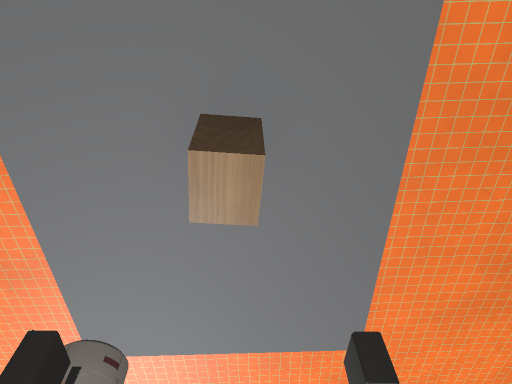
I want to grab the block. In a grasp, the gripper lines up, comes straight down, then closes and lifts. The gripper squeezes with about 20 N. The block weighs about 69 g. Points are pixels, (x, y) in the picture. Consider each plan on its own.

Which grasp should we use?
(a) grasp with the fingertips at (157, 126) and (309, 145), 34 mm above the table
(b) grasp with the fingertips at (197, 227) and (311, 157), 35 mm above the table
(a)
